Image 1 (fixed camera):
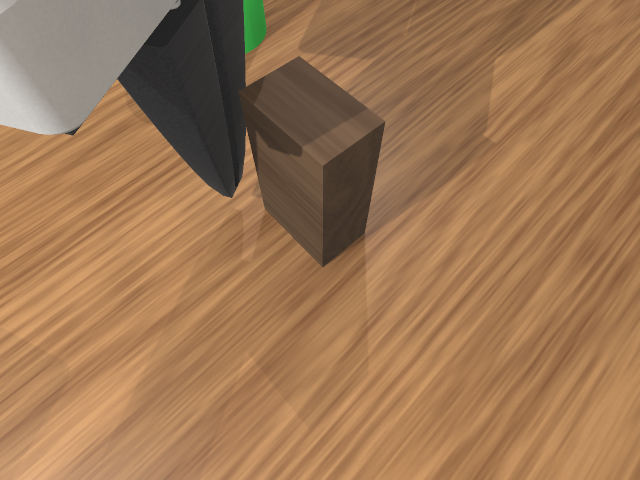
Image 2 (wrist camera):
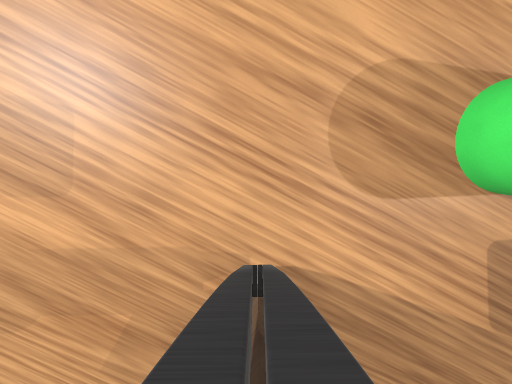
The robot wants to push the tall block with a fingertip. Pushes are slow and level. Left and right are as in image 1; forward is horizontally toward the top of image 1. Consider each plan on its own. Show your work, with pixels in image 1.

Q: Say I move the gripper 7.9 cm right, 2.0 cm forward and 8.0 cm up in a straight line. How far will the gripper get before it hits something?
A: Path of the gripper's tip: [233, 187] to [397, 26]
Height above the table: 1.5 cm to 9.5 cm
After 1.2 cm, a finger hits the tall block at [239, 91].
Answer: About 1.2 cm

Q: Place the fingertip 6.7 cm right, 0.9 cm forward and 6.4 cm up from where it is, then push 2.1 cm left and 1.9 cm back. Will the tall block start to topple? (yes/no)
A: Center of mass: [312, 174]
Path: [365, 78] to [315, 111]
The push is 7.9 cm up, and the edge of the base is 1.6 cm past the center of mass.
Tipping takes table friction over about 0.2, and most tables have more.
Answer: yes
